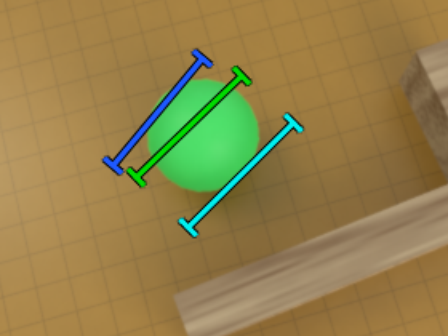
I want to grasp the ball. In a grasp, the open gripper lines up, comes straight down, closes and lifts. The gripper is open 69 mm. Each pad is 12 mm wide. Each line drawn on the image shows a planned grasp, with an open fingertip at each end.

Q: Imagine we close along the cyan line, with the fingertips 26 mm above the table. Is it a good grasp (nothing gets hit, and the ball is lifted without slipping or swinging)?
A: No
